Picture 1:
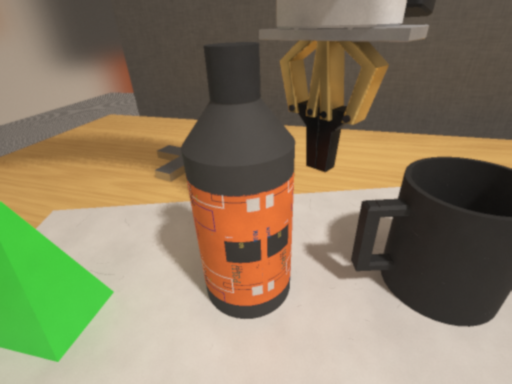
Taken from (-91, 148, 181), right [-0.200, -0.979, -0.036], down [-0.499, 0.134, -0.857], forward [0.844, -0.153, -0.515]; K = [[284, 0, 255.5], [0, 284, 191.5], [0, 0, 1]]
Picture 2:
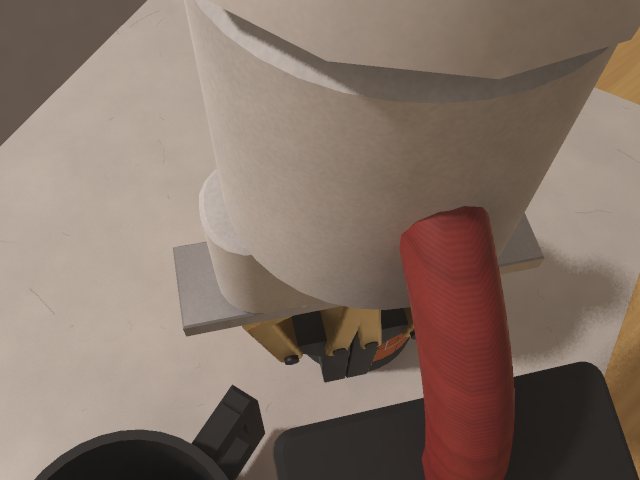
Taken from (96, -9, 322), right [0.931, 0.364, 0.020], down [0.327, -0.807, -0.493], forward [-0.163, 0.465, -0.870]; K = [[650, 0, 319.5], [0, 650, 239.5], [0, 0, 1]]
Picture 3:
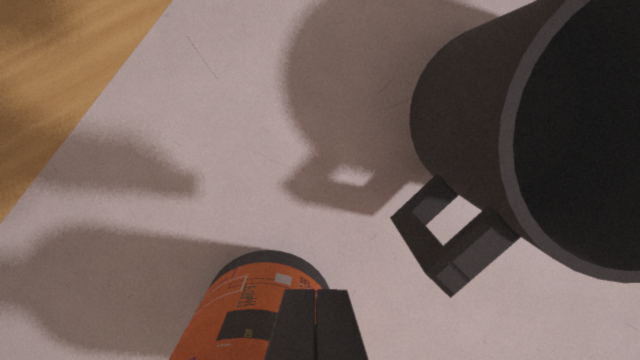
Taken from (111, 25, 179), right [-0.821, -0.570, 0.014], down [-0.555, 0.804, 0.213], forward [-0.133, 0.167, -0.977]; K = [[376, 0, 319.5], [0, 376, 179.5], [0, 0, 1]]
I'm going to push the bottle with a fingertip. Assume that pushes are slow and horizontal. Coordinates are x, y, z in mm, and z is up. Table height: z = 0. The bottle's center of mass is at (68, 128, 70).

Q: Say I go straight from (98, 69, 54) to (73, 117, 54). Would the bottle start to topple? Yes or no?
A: No
